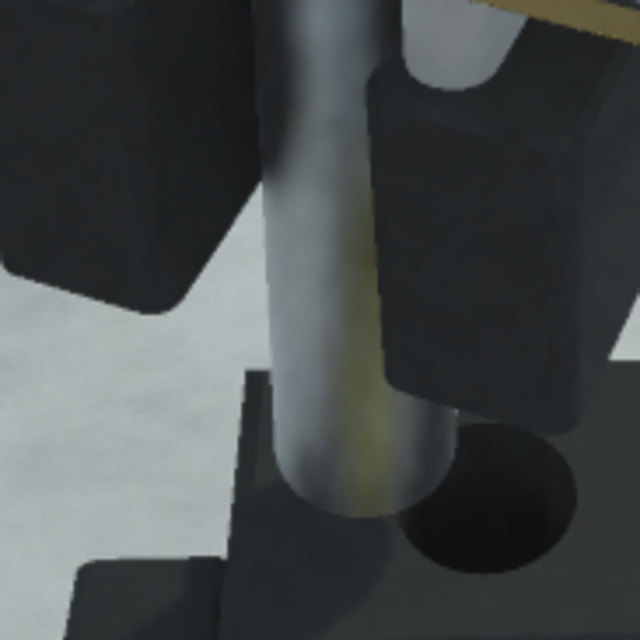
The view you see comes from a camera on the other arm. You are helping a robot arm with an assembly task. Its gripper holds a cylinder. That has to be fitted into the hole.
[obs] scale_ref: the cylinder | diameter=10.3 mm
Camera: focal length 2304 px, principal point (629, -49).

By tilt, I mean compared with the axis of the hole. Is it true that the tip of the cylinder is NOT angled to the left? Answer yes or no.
no
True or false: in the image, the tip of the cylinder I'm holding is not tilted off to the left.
False
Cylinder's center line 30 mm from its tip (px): (363, 70)
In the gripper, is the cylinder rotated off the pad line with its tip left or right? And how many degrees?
Left, 3.1°
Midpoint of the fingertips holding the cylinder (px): (372, 190)
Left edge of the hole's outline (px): (394, 503)
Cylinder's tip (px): (366, 440)
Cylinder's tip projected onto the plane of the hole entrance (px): (371, 500)
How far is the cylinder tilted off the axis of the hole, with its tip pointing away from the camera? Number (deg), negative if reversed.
1.4
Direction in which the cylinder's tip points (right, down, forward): [-0.07, 0.74, 0.67]
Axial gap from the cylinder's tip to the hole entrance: 6 mm
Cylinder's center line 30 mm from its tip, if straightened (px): (332, 60)
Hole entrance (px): (485, 496)
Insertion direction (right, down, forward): [-0.02, 0.75, 0.66]
